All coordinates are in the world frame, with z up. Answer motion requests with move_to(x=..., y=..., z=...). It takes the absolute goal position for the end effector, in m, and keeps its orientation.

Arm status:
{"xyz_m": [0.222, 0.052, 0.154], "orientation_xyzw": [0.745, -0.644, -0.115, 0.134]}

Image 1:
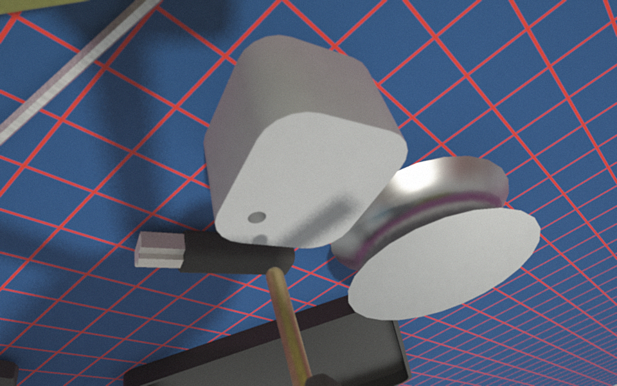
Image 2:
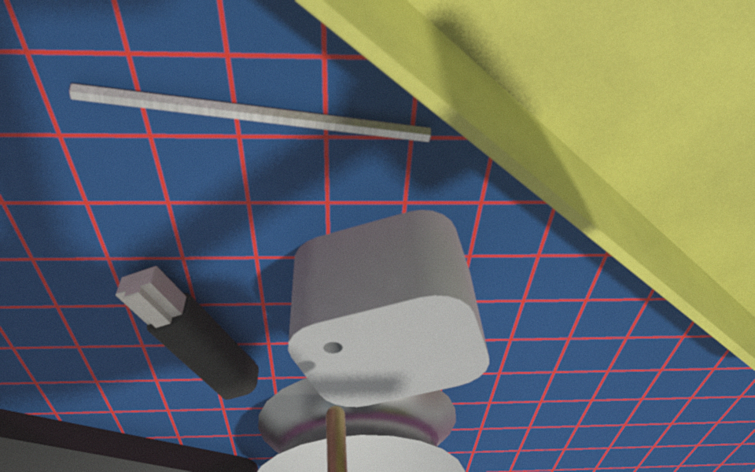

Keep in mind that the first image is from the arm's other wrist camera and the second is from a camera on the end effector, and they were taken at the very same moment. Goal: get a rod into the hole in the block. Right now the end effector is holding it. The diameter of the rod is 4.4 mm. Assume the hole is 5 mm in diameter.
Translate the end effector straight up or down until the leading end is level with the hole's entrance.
move_to(x=0.222, y=0.052, z=0.138)
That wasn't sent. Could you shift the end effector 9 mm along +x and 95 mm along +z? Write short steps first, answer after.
Now at [0.222, 0.052, 0.154]
Move by [0.009, 0.000, 0.095]
x: 0.222 + 0.009 = 0.231
y: 0.052 + 0.000 = 0.052
z: 0.154 + 0.095 = 0.249
So: move_to(x=0.231, y=0.052, z=0.249)
